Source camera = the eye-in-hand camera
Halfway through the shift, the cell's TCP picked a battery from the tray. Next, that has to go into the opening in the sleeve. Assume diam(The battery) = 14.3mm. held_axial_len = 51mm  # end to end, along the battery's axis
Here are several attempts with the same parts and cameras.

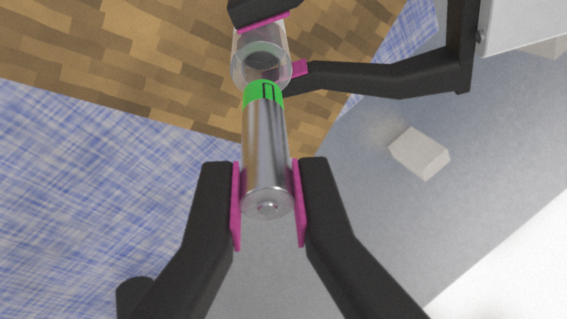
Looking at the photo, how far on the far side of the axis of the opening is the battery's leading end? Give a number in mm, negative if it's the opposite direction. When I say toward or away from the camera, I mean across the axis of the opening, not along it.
4.8
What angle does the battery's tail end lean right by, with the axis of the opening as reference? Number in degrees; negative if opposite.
0
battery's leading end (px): x=262, y=96
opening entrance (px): x=261, y=71
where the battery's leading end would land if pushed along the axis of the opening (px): x=261, y=83
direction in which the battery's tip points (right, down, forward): [-0.08, -0.71, 0.71]

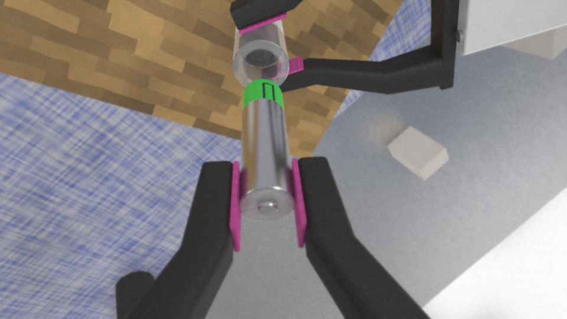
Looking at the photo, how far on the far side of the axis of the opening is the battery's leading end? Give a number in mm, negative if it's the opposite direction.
0.0
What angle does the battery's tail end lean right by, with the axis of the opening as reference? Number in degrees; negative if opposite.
0
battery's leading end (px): x=262, y=96
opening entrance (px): x=261, y=68
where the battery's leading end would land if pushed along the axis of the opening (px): x=261, y=68
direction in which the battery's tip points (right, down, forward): [-0.08, -0.71, 0.71]

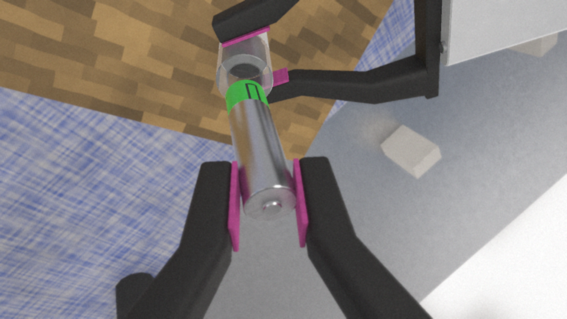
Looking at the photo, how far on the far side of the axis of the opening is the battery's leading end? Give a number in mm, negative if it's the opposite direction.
-3.6
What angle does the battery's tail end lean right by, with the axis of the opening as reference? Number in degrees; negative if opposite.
7
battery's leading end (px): x=245, y=96
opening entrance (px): x=244, y=81
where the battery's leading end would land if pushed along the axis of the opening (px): x=244, y=73
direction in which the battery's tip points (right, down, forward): [-0.22, -0.69, 0.69]

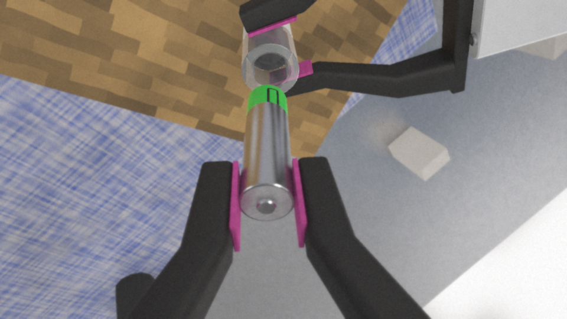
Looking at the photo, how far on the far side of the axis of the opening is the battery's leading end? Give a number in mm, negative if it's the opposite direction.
2.5
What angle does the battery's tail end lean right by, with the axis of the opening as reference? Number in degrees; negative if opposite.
-2
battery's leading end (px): x=267, y=101
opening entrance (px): x=270, y=72
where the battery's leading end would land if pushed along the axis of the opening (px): x=265, y=77
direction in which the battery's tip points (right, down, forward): [-0.04, -0.66, 0.75]

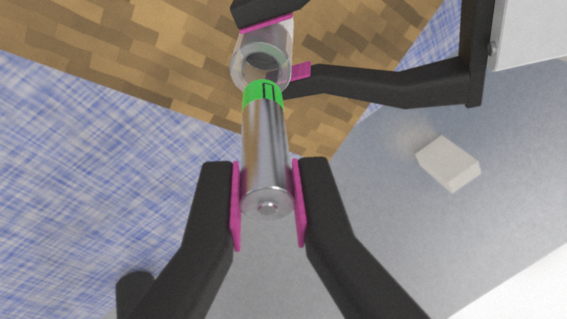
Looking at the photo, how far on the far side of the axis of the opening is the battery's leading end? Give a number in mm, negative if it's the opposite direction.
4.1
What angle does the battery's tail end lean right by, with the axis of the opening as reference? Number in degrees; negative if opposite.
6
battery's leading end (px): x=262, y=96
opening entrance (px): x=260, y=72
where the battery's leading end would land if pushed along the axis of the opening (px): x=264, y=83
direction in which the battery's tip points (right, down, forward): [-0.08, -0.71, 0.71]

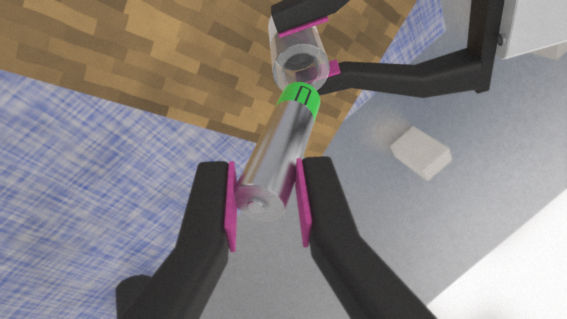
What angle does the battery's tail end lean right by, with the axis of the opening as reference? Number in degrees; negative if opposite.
-18
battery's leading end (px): x=300, y=99
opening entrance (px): x=301, y=72
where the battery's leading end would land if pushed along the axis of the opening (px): x=295, y=72
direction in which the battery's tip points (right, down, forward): [0.26, -0.67, 0.69]

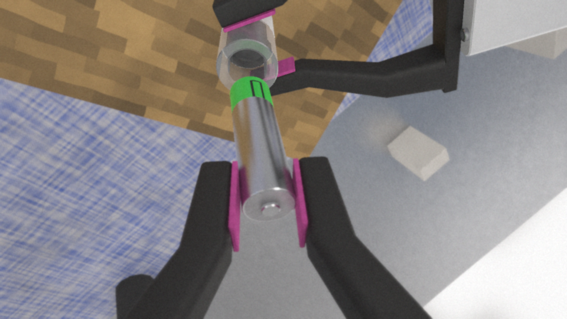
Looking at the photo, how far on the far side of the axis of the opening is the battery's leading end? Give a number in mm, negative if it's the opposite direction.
3.3
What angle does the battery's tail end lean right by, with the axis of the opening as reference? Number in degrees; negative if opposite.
6
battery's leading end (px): x=249, y=93
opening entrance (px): x=247, y=69
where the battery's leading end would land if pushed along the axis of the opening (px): x=249, y=77
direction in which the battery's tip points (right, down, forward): [-0.18, -0.72, 0.67]

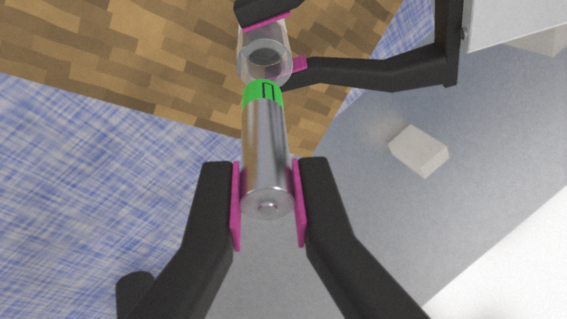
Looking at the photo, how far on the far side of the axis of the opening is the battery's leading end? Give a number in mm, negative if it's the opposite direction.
0.4
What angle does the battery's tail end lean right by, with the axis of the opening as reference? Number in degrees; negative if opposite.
0
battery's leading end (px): x=262, y=95
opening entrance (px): x=264, y=66
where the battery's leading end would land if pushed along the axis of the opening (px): x=260, y=67
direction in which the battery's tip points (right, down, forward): [-0.08, -0.71, 0.70]
